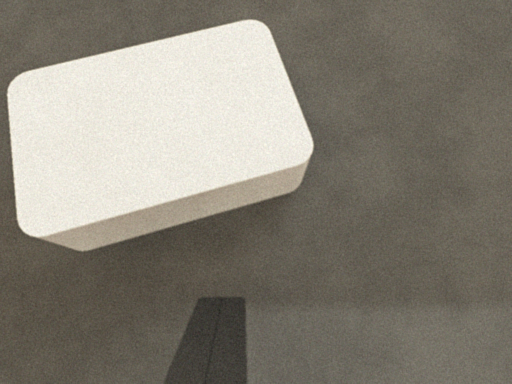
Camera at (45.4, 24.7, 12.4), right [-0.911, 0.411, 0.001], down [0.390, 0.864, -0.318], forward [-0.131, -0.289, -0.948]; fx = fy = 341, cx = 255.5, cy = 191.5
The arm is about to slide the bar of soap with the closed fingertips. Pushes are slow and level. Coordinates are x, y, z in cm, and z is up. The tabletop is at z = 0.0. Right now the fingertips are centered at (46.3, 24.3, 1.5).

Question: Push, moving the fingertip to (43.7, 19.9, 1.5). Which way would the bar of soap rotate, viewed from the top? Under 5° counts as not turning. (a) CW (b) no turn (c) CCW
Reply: c

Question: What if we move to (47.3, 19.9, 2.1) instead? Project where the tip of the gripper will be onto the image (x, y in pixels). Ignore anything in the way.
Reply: (139, 187)

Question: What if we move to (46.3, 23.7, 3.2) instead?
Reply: (208, 284)

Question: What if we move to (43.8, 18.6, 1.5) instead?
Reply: (226, 125)
